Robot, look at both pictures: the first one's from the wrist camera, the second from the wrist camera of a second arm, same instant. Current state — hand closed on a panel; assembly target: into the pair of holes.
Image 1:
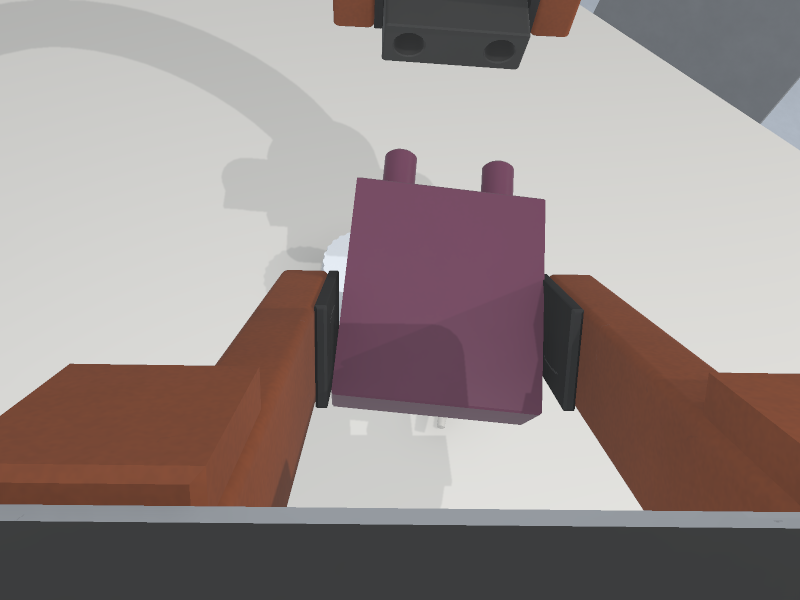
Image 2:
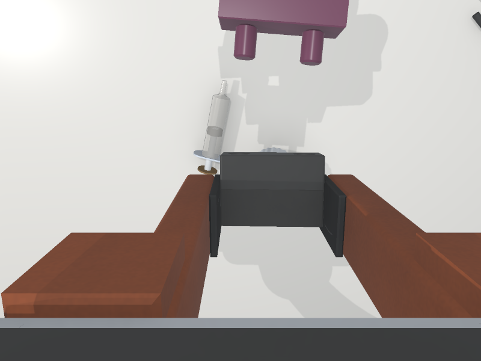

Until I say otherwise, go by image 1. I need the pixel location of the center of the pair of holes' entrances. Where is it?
(454, 48)
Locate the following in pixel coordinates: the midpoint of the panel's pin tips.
(449, 161)
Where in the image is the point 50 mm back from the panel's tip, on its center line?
(434, 377)
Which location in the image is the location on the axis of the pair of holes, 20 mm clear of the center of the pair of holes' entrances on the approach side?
(456, 117)
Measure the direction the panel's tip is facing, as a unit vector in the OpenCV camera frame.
[0.09, -0.94, 0.32]
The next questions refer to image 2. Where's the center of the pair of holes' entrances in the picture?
(271, 153)
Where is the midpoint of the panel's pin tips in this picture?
(277, 61)
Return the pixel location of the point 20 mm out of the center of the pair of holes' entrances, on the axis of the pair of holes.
(272, 93)
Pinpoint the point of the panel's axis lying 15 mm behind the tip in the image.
(281, 14)
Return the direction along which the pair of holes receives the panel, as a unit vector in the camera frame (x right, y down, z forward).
[0.00, 0.99, 0.15]
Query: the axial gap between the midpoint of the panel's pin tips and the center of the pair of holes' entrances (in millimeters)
31 mm
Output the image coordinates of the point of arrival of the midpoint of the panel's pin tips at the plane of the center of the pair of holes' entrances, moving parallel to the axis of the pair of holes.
(275, 153)
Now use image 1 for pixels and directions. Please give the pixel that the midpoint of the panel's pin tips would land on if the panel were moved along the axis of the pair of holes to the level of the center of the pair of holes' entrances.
(447, 53)
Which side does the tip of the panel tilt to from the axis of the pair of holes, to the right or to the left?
Right
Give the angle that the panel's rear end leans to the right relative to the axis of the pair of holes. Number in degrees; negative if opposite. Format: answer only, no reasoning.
-5
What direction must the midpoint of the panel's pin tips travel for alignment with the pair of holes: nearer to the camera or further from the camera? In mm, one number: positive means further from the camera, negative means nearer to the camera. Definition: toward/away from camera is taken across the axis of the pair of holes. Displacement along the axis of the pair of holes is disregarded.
-1
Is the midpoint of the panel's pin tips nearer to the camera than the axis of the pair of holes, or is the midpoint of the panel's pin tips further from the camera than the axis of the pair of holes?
Further
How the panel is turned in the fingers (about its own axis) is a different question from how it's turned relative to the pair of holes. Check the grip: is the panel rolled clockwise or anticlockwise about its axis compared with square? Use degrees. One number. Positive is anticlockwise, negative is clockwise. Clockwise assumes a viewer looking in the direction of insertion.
-4
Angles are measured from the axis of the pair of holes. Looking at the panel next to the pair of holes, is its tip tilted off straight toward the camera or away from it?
Its tip is tilted off toward the camera.
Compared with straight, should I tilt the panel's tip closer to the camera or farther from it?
Farther from the camera.
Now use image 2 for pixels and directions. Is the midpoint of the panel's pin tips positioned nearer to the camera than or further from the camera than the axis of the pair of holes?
Further
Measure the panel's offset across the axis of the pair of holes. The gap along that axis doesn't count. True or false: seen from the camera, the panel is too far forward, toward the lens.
False
